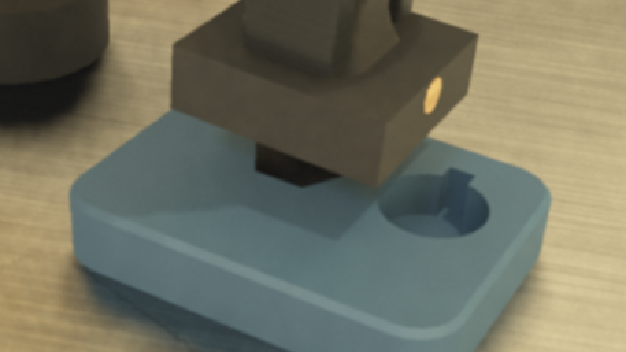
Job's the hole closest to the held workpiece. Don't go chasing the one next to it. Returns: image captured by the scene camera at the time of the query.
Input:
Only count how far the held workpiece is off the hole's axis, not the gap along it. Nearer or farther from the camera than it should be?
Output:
nearer
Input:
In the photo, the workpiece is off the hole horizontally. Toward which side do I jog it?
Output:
The left side
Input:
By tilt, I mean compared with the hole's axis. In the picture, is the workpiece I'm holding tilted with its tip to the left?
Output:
Yes
